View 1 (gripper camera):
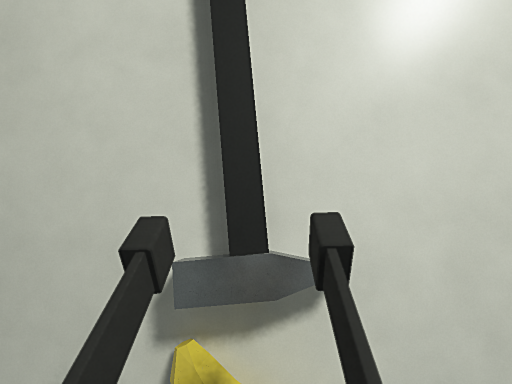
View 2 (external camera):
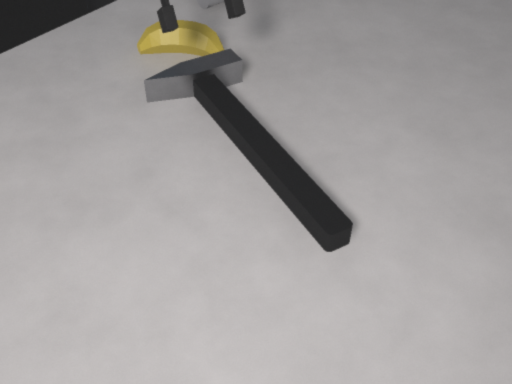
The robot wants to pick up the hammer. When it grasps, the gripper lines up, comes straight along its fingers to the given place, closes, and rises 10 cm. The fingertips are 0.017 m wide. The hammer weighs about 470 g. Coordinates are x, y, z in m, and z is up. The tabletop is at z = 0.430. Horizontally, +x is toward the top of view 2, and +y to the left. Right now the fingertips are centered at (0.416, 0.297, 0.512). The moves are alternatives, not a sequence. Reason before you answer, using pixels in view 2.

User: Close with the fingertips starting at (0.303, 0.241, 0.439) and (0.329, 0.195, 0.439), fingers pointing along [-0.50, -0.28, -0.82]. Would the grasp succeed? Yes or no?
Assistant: Open fingertips: (267, 168) and (319, 149)
Their height above the table: 0.009 m
Way in: a finger hits the hammer at (251, 147).
Answer: No

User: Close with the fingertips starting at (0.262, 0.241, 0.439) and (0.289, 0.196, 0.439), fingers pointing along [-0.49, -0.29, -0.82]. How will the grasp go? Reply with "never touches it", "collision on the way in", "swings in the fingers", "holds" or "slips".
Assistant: Open fingertips: (267, 202) and (322, 179)
Their height above the table: 0.009 m
Way in: clear.
The fingers overlap it by 0.018 m from their tips.
Width at the pads: 0.023 m
Once gripped, the pads press on it head-on.
Weight: about 470 g
Center of mass: (208, 84)
That's more twist than the pads can resist.
Answer: swings in the fingers

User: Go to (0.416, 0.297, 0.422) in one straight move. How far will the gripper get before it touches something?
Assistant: Path of the gripper's tip: (204, 23) to (209, 106)
Height above the table: 0.082 m to -0.008 m
After 0.060 m, a finger hits the hammer at (228, 63).
Answer: About 0.060 m

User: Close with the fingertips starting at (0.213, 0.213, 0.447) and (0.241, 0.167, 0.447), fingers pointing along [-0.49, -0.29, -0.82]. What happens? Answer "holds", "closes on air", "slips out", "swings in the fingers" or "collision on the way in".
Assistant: Open fingertips: (308, 242) and (365, 215)
Their height above the table: 0.017 m
Way in: clear.
The fingers overlap it by 0.009 m from their tips.
Width at the pads: 0.023 m
Once gripped, the pads press on it head-on.
Weight: about 470 g
Center of mass: (208, 84)
That's more twist than the pads can resist.
Answer: swings in the fingers

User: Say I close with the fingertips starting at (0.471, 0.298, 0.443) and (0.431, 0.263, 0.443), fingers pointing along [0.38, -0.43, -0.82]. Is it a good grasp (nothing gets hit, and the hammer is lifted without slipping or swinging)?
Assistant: Open fingertips: (210, 58) and (243, 80)
Their height above the table: 0.013 m
Way in: clear.
The fingers overlap it by 0.021 m from their tips.
Width at the pads: 0.031 m
Once gripped, the pads press on it head-on.
Weight: about 470 g
Center of mass: (208, 84)
The pads can hold that.
Answer: Yes

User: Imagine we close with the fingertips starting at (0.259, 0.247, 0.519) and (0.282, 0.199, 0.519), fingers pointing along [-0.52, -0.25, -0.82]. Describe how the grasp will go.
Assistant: Open fingertips: (261, 123) and (327, 104)
Their height above the table: 0.089 m
Way in: clear.
Between the pads: nothing. They close 0.079 m short of it.
Answer: The fingers miss it, and close on air.

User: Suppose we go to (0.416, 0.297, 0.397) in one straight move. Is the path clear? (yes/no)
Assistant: Path of the gripper's tip: (204, 23) to (210, 126)
Height above the table: 0.082 m to -0.033 m
After 0.060 m, a finger hits the hammer at (228, 63).
Answer: no

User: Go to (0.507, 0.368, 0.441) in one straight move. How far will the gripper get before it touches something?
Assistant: Path of the gripper's tip: (204, 23) to (148, 42)
Height above the table: 0.082 m to 0.011 m
After 0.092 m, a finger hits the banana at (194, 31).
Answer: About 0.092 m
